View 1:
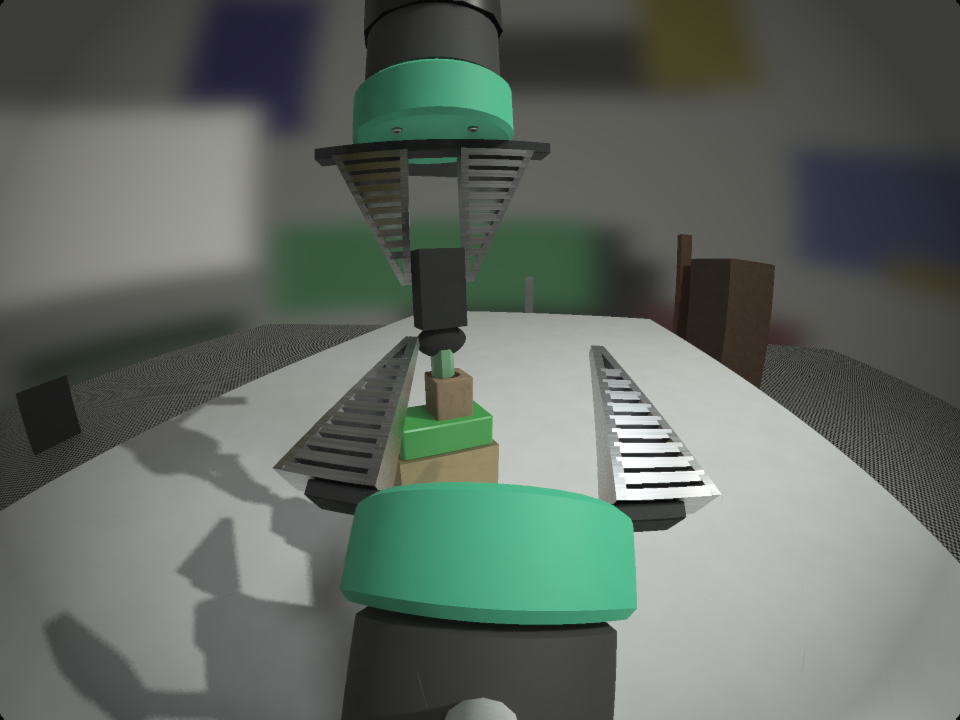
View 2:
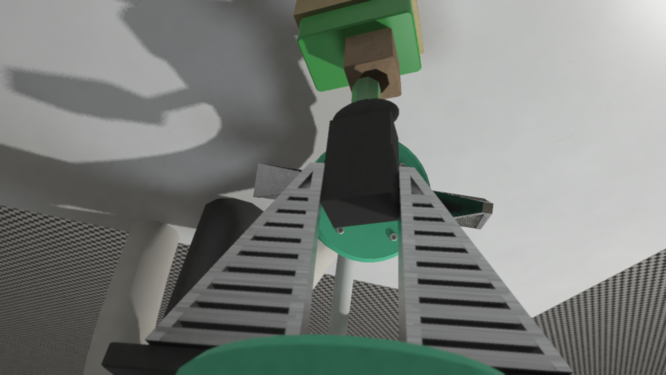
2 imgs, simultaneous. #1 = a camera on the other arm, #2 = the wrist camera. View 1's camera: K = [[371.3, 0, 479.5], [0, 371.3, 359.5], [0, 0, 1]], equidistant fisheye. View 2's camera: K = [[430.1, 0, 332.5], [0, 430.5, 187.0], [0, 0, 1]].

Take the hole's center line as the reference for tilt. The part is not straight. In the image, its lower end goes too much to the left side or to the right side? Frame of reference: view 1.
right

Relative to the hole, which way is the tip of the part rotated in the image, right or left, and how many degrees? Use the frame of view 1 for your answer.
Right, 2 degrees

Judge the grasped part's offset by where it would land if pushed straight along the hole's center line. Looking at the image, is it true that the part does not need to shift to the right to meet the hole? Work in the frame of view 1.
No

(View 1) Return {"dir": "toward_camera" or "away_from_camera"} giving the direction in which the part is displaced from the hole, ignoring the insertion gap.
{"dir": "toward_camera"}
